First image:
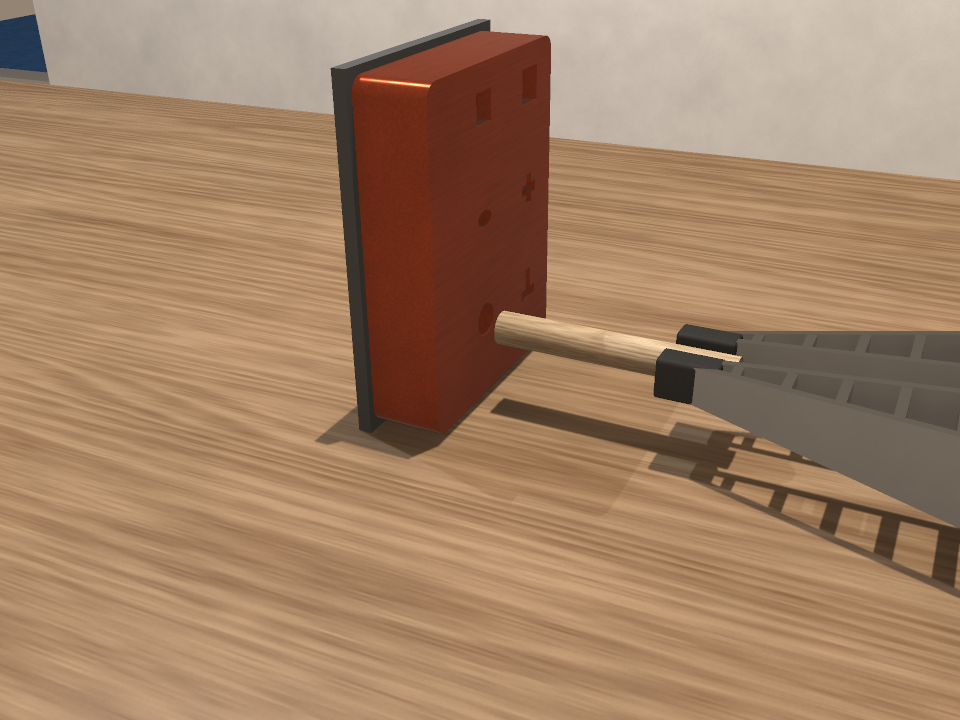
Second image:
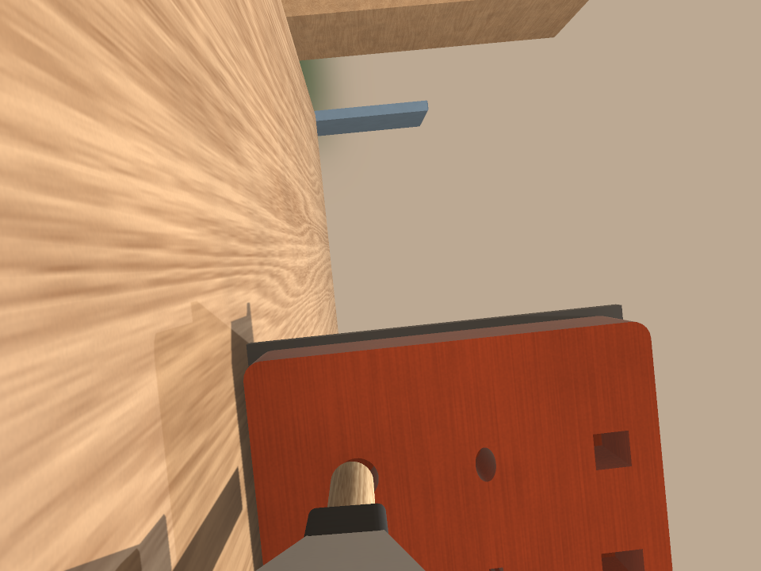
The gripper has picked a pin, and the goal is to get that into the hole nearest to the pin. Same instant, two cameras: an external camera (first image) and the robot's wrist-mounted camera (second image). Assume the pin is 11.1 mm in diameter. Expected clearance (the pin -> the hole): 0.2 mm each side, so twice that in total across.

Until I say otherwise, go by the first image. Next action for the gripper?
Move the pin 2 mm up in the image and 1 mm away from the camera. Then guide it straight in.
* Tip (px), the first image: (501, 327)
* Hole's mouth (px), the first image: (486, 318)
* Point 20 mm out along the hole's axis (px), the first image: (541, 329)
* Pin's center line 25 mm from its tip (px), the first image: (572, 341)
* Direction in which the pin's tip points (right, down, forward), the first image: [-0.90, -0.20, 0.40]
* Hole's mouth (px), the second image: (357, 479)
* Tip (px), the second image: (352, 482)
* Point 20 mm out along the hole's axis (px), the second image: (357, 506)
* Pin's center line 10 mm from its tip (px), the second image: (351, 496)
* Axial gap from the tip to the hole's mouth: 6 mm
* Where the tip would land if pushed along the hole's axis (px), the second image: (352, 474)
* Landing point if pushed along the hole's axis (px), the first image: (484, 323)
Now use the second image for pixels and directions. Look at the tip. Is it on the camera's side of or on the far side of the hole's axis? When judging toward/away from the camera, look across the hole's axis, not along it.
Camera's side
